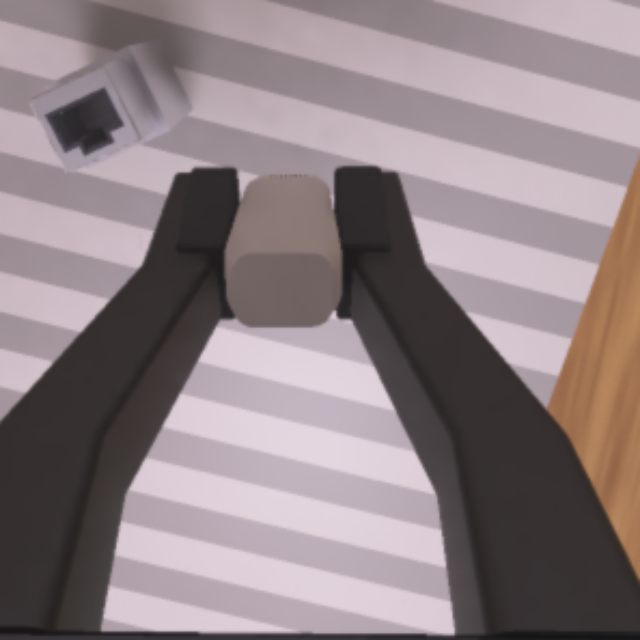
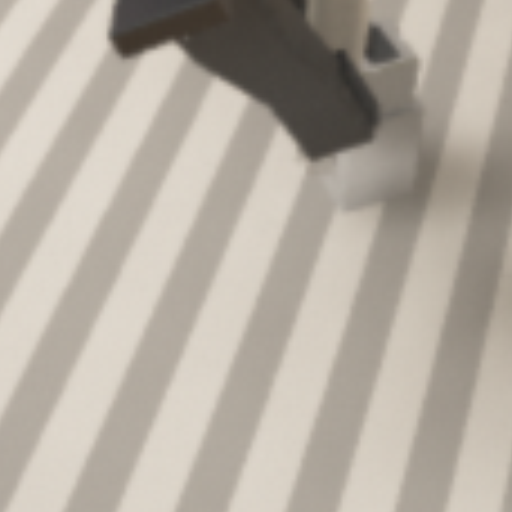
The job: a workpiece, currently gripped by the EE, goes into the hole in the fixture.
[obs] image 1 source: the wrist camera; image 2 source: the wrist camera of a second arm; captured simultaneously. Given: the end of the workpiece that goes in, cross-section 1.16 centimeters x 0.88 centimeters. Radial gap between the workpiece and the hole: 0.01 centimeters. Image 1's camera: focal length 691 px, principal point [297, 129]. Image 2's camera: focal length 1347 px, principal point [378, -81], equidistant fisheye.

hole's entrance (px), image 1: [84, 120]
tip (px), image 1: [288, 189]
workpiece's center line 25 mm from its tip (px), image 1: [286, 225]
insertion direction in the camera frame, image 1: [0.01, -0.18, 0.98]
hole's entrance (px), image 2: [374, 44]
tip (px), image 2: [318, 157]
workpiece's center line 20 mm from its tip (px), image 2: [326, 94]
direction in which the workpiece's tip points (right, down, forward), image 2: [-0.12, 0.80, 0.59]
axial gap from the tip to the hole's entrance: 1.5 mm
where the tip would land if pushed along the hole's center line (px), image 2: [318, 161]
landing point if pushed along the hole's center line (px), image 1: [288, 187]
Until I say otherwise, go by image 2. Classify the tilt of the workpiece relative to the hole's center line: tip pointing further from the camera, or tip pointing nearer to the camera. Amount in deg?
1° further
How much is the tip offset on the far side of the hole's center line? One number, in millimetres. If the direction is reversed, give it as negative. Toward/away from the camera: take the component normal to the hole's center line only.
-42.2
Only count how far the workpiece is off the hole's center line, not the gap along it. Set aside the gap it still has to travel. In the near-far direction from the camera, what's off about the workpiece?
It's too near the camera.
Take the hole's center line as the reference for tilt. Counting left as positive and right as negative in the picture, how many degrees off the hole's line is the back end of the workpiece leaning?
-2°
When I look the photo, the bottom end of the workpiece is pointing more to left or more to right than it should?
left
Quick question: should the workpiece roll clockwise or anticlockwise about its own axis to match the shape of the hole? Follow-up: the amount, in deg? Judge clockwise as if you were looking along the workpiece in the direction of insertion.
24° anticlockwise
